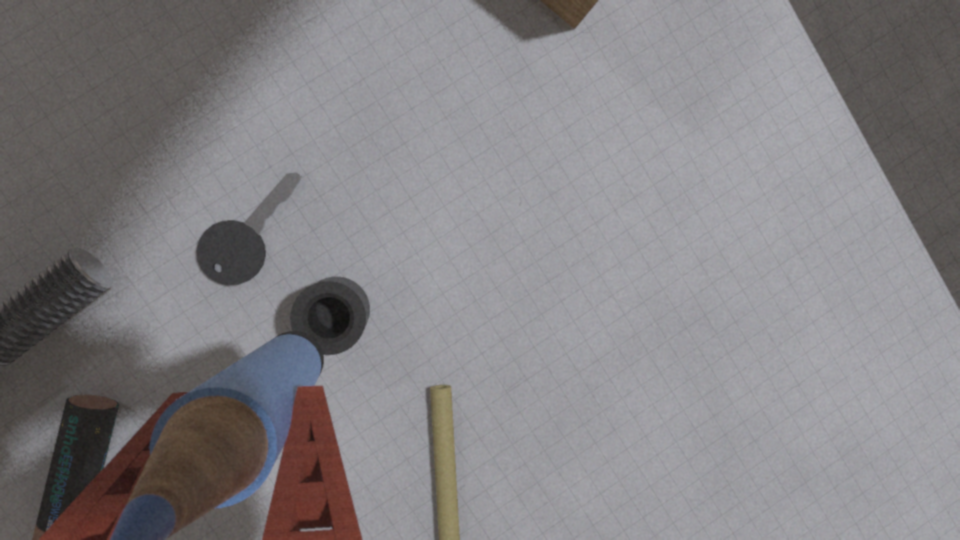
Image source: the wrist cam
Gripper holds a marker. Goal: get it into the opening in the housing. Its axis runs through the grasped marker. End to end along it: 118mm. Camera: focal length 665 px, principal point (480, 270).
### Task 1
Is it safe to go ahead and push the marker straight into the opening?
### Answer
Not yet. Swing the marker's rear end 3 degrees left and 4 degrees down in the image, pivoting on its leading end. Move the marker 1 mm left. Then slide it straight in.
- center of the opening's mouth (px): (328, 318)
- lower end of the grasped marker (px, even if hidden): (294, 360)
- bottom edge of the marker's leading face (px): (294, 385)
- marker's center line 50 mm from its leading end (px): (261, 395)
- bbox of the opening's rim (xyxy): [306, 297, 349, 339]
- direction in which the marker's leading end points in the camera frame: [-0.16, 0.01, 0.99]
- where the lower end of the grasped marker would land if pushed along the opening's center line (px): (330, 318)
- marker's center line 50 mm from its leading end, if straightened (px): (246, 414)
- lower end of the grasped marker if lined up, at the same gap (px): (290, 359)
